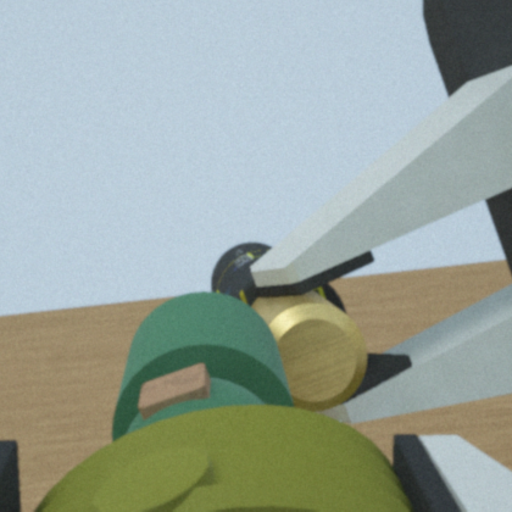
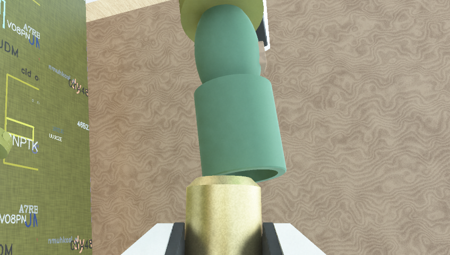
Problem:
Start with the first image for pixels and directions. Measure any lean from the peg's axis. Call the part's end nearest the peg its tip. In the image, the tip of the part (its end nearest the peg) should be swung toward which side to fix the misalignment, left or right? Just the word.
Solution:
left
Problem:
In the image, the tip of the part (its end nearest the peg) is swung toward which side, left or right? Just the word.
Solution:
right
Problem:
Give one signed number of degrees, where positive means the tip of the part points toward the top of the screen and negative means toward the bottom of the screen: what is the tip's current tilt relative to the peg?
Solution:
7.9
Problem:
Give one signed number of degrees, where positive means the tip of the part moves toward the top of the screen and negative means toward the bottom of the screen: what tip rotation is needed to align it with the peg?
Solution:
-7.9
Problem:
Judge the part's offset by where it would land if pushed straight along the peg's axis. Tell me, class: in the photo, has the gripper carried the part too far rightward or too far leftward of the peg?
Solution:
It has carried it too far leftward.
